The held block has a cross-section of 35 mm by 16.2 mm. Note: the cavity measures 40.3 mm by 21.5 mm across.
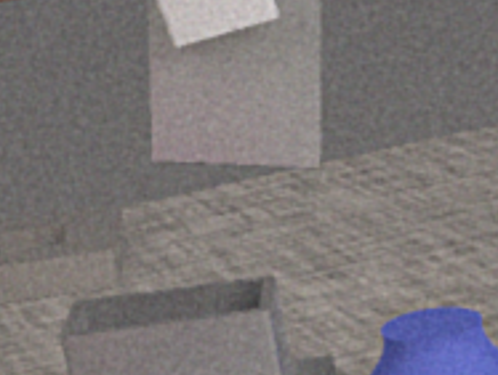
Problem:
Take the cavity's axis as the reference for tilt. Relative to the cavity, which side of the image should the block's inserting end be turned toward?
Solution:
Right
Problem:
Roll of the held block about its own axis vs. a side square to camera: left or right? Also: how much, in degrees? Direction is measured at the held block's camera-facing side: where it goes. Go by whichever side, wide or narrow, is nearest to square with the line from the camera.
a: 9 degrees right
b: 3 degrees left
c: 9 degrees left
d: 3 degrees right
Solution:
b
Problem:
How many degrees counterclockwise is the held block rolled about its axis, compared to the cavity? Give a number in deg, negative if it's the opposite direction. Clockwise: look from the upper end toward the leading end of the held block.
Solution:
0
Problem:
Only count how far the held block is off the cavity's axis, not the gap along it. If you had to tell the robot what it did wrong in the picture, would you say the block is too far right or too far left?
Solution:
I'd say it's too far right.
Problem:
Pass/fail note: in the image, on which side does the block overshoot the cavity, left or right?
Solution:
Right
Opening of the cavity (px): (170, 305)
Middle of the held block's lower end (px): (238, 157)
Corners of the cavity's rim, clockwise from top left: (83, 302), (263, 279), (259, 308), (72, 332)
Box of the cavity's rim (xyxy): [72, 279, 263, 332]
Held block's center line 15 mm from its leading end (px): (237, 89)
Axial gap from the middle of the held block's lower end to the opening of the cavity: 30.9 mm
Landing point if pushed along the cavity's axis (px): (264, 291)
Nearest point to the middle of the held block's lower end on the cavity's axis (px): (141, 171)
